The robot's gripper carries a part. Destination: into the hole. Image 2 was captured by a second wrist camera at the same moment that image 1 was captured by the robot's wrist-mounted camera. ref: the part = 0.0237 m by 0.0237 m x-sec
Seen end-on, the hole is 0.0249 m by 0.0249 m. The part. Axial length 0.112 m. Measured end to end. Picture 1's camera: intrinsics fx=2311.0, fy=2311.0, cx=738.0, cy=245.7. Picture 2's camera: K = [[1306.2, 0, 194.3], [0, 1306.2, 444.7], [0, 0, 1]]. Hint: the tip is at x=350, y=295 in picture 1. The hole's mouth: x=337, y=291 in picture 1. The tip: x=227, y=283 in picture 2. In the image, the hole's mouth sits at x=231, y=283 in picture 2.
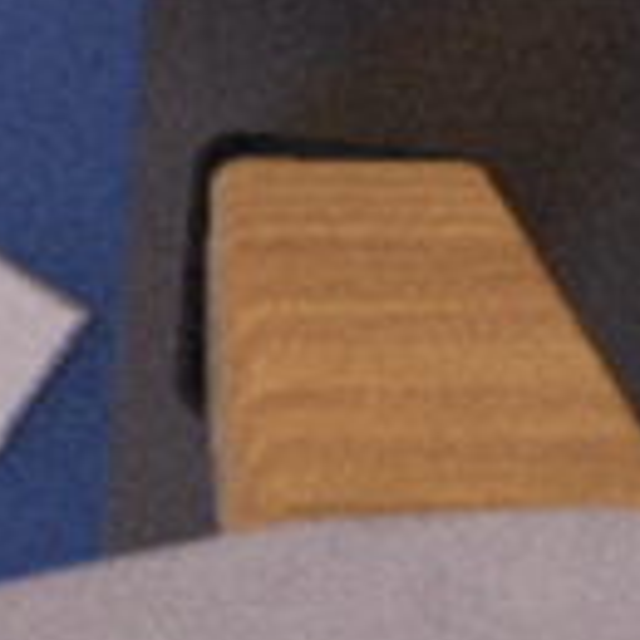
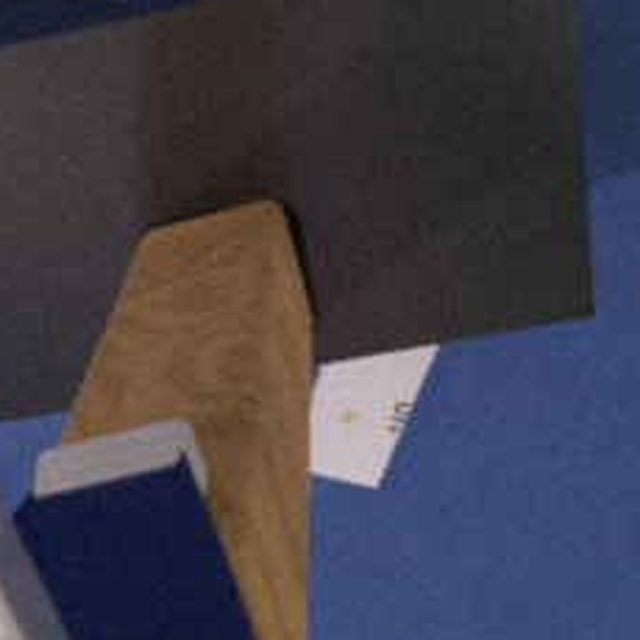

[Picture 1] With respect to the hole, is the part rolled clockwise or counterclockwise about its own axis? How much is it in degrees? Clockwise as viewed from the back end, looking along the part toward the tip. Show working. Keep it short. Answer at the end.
Across its tip, its midline runs from x=209, y=295 to x=486, y=295
Matched to the hole, that would run from x=210, y=285 to x=485, y=304
So it's rolled about 4° counterclockwise
Final answer: 4 degrees counterclockwise

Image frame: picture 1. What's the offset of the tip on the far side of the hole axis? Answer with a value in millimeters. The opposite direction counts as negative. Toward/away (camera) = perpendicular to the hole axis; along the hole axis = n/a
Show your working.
Picture 1: tip at x=350, y=295, hole at x=337, y=291
Picture 2: tip at x=227, y=283, hole at x=231, y=283
Let g be the gap along the axis, d the offset away from picture 1's camera, and s the offset to the right in picture 1
s ≈ 1.2 mm
In picture 1 it looks 0.0 mm out along the axis: 0.3 g + 0.96 d - 0.01 s = 0.0
In picture 2 it looks 0.0 mm out along the axis: 0.46 g - 0.02 d - 0.89 s = 0.0
Solving: g = 2.3 mm, d = -0.7 mm
Final answer: -0.7

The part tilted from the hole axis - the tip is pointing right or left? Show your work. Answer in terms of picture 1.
Tip at x=350, y=295
50 mm back along its center line: x=411, y=500
If it were straight, that would be at x=286, y=511
The difference has a component of 115.7 px right
At about 15.26 px/mm, that's 115.7 / 15.26 = 7.6 mm
Its back end leans asin(7.6 / 50) = 9° that way, so its tip points left
Final answer: left

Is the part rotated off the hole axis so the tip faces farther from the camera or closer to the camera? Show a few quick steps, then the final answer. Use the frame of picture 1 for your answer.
Tip at x=350, y=295
50 mm back along its center line: x=411, y=500
If it were straight, that would be at x=286, y=511
The difference has a component of 40.6 px closer to the camera
At about 14.19 px/mm, that's 40.6 / 14.19 = 2.9 mm
Its back end leans asin(2.9 / 50) = 3° that way, so its tip points farther from the camera
Final answer: farther

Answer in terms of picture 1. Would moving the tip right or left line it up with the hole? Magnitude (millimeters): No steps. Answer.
1.2 mm left

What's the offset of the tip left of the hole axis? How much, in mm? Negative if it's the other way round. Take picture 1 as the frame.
-1.2
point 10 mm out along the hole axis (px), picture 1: x=326, y=325
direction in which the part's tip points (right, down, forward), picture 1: [-0.24, -0.25, 0.94]
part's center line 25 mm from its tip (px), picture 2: x=216, y=339
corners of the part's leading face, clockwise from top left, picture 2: x=137, y=234, x=278, y=196, x=315, y=331, x=179, y=365
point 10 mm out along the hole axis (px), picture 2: x=231, y=312
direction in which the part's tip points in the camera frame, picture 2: [0.09, -0.44, 0.89]
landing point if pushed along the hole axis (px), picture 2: x=227, y=277
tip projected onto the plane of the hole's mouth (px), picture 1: x=352, y=288

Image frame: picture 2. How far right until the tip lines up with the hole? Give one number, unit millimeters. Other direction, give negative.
0.7

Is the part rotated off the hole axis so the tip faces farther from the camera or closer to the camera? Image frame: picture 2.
farther

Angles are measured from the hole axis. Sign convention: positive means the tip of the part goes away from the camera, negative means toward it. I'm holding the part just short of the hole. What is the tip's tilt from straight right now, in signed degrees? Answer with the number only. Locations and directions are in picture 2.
9
